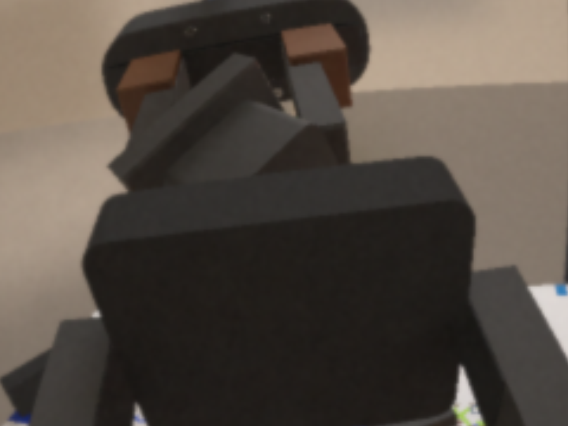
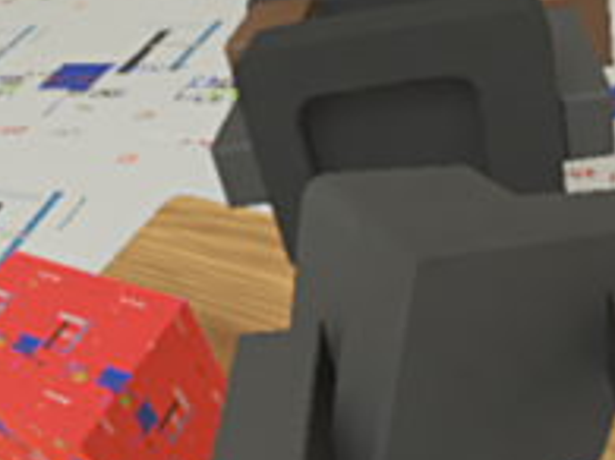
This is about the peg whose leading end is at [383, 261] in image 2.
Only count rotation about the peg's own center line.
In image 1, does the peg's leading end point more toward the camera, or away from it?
Toward
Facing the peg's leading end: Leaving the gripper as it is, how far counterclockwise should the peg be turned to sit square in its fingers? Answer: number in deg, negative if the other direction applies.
-20
